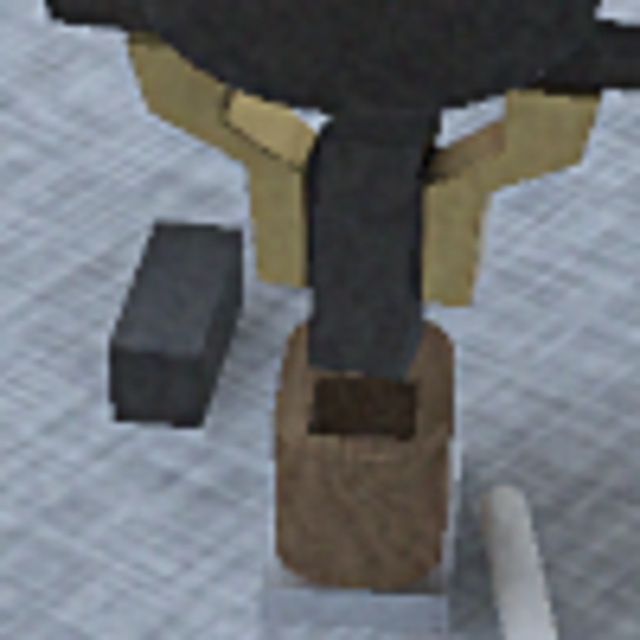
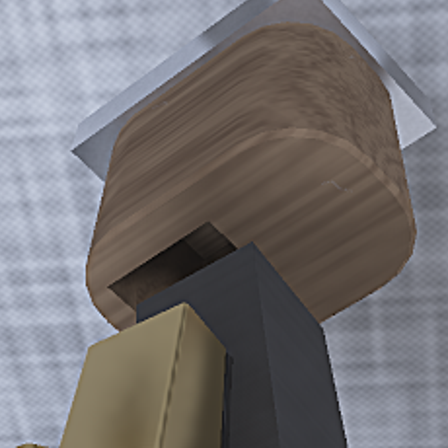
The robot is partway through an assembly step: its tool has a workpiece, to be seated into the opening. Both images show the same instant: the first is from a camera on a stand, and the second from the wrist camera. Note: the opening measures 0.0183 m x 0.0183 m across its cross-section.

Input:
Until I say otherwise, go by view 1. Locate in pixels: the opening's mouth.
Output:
[364, 407]
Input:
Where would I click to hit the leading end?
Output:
[365, 352]
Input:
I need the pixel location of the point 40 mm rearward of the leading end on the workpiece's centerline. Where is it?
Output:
[379, 143]
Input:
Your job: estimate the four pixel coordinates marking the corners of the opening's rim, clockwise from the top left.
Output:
[316, 374], [421, 379], [413, 440], [306, 435]
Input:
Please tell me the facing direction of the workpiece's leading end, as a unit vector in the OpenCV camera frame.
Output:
[-0.09, 0.82, 0.56]
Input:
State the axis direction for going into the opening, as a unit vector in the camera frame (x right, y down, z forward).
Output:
[-0.04, 0.77, 0.63]
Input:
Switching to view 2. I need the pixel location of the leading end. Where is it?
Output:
[230, 314]
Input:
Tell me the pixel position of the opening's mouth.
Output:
[201, 295]
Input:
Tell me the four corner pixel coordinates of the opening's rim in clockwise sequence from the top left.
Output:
[107, 286], [208, 220], [296, 305], [195, 365]
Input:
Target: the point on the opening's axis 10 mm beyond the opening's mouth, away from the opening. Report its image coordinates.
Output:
[197, 351]
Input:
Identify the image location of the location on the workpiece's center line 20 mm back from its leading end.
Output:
[243, 443]
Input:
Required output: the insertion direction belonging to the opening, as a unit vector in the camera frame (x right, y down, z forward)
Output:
[0.06, -0.44, 0.90]
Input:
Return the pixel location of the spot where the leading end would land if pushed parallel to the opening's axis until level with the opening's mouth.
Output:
[232, 274]
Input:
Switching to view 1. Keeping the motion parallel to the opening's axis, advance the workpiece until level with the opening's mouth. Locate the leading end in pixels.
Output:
[365, 388]
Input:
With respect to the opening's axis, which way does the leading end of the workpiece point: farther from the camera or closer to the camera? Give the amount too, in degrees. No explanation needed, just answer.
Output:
closer, 5°
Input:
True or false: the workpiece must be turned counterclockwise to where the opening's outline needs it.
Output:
True
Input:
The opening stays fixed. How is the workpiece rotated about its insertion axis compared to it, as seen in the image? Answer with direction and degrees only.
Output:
clockwise 8 degrees
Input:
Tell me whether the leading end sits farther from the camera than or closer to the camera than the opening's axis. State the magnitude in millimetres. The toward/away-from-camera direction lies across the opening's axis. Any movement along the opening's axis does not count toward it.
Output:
farther, 5.8 mm
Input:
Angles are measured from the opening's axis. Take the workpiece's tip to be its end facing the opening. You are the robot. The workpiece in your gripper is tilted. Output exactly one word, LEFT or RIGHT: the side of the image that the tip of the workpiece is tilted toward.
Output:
LEFT
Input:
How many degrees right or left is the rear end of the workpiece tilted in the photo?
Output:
3° right.
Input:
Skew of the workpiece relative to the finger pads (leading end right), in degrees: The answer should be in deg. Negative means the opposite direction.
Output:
-2
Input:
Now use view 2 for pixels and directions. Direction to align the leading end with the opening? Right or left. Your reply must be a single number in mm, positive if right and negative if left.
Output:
-4.0
